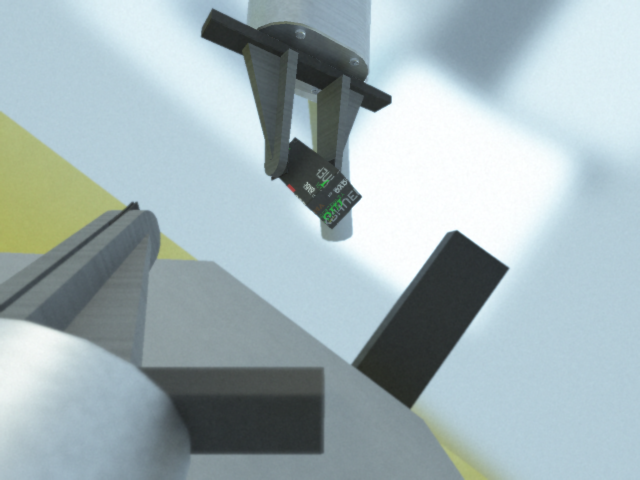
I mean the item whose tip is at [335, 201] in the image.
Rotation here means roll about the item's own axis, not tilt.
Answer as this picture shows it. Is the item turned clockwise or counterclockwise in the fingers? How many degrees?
25.4° clockwise
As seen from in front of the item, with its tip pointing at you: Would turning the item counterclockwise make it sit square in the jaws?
Yes
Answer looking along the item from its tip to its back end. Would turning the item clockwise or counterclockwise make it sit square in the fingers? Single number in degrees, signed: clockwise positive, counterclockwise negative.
-25.4
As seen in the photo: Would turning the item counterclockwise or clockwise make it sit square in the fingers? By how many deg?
25.4° counterclockwise
